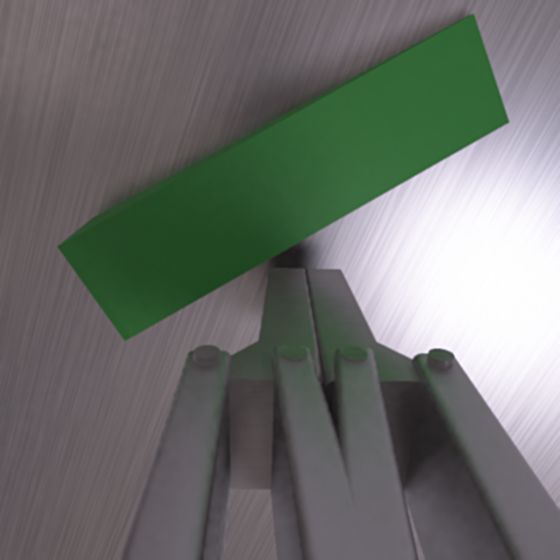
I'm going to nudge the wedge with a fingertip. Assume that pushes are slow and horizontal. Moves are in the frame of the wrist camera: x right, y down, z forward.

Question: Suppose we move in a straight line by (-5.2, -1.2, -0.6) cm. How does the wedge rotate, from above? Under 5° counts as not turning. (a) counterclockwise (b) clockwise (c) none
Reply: b
